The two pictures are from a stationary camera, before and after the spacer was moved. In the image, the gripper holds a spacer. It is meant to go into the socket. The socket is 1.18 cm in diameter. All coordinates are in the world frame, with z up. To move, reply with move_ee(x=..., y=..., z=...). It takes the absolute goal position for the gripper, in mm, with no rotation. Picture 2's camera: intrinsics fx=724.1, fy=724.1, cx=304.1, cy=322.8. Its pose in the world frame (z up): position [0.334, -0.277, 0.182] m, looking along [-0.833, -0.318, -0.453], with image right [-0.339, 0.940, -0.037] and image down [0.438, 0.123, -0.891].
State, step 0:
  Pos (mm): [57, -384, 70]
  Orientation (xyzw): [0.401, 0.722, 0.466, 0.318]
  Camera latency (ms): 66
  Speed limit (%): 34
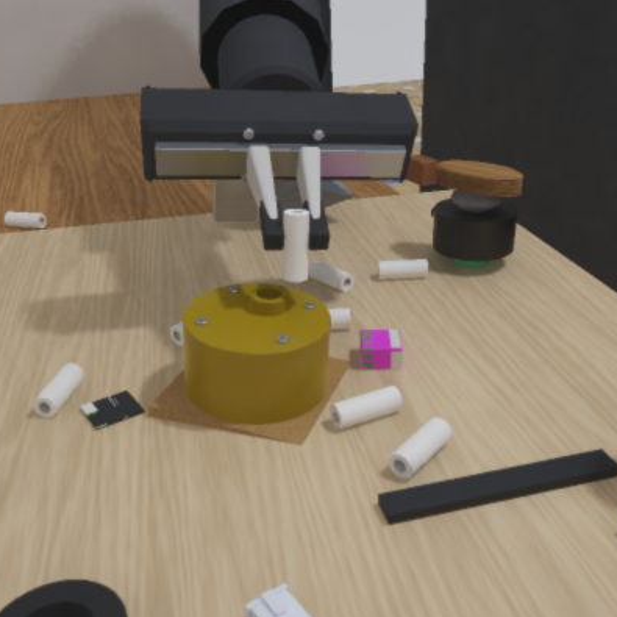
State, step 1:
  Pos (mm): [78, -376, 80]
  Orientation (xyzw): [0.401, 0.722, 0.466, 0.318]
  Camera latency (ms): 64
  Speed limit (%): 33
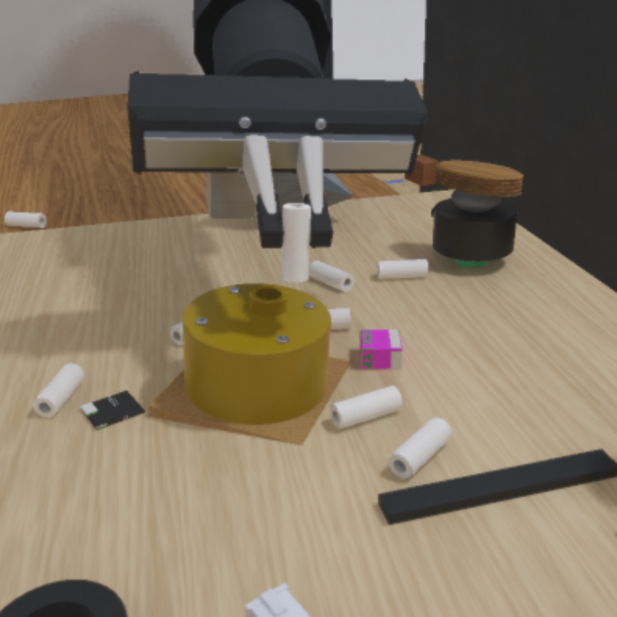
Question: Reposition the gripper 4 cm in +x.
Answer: move_ee(x=118, y=-376, z=80)
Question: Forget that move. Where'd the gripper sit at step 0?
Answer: [57, -384, 70]
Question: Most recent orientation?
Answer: [0.401, 0.722, 0.466, 0.318]
